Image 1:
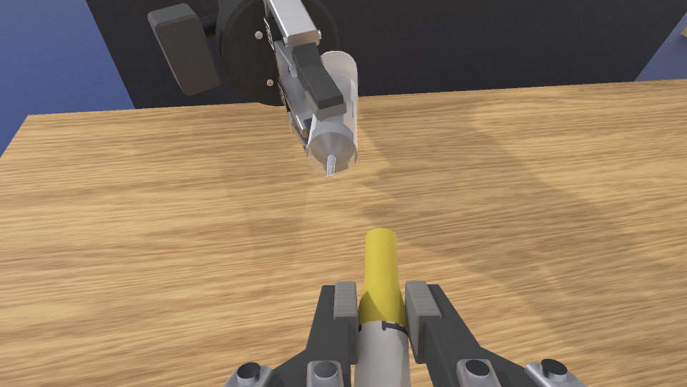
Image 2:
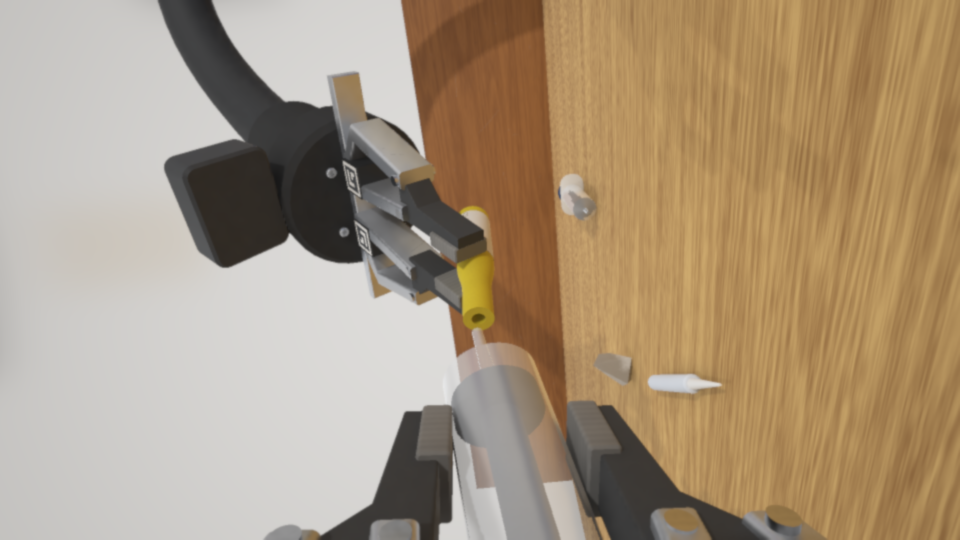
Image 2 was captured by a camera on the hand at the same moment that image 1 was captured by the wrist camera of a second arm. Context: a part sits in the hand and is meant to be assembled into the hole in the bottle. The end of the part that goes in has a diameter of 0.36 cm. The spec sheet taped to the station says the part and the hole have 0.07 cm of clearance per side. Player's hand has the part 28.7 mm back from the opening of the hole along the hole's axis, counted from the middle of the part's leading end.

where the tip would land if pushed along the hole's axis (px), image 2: [473, 270]
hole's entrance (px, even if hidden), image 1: [381, 237]
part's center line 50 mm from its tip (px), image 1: [334, 122]
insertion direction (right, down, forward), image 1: [-0.06, 0.73, -0.68]
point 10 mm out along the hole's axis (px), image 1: [380, 216]
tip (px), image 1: [330, 178]
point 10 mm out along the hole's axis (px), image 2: [479, 338]
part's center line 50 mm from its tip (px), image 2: [521, 494]
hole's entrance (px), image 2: [478, 319]
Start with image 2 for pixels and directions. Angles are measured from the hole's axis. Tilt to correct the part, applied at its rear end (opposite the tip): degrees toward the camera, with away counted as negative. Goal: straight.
-3°
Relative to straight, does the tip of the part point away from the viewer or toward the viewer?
away
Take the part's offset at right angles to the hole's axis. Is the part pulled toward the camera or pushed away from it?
pulled
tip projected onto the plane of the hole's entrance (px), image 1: [322, 233]
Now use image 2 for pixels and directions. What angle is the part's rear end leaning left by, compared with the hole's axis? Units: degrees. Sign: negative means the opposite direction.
-8
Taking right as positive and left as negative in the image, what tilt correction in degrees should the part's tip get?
8°
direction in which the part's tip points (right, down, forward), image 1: [-0.01, 0.63, -0.78]
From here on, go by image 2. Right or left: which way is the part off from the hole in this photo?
It's off to the left.
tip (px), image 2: [477, 331]
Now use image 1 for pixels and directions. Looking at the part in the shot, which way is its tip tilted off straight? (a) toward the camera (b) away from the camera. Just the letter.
a
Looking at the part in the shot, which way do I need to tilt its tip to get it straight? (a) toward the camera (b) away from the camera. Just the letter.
b
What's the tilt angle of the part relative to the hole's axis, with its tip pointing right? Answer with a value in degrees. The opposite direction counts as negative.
+3
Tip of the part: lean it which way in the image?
Left
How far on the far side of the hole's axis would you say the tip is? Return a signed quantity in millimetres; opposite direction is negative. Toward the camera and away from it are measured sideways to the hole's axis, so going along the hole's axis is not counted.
0
